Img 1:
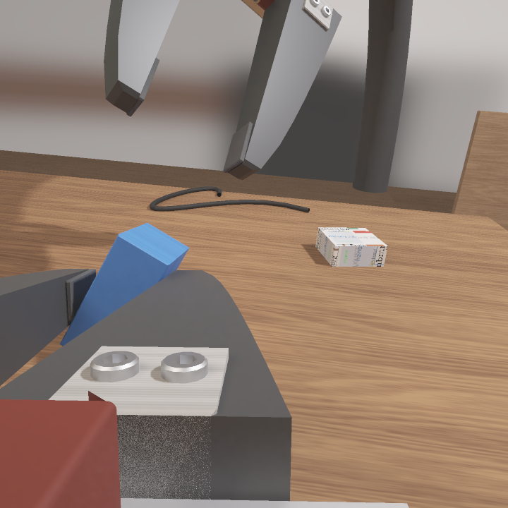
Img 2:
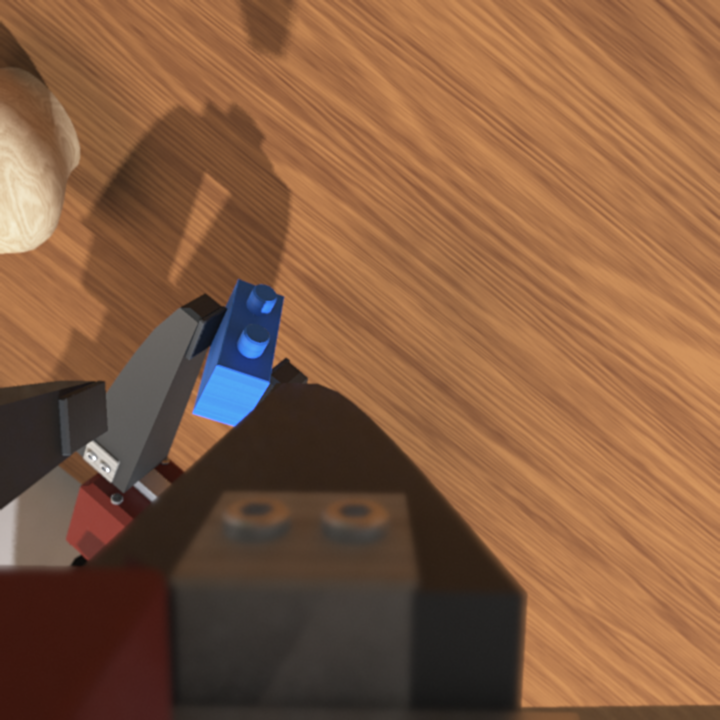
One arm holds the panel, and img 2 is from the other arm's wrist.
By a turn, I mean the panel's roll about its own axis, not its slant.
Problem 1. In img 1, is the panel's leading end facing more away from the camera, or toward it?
Away

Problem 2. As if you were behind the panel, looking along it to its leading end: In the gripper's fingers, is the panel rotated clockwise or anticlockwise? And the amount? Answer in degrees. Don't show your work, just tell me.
30.5° clockwise

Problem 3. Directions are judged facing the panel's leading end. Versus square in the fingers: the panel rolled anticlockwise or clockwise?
Anticlockwise

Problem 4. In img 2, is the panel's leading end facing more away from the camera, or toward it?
Toward
